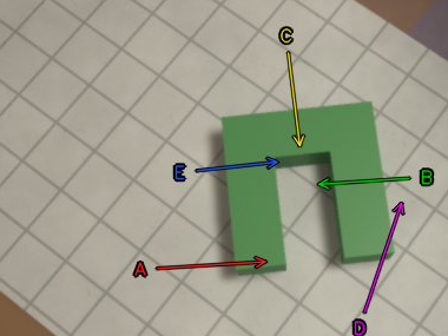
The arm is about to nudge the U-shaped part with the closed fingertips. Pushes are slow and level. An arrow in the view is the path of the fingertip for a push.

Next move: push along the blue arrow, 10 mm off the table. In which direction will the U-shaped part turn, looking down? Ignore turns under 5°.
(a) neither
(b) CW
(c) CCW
b
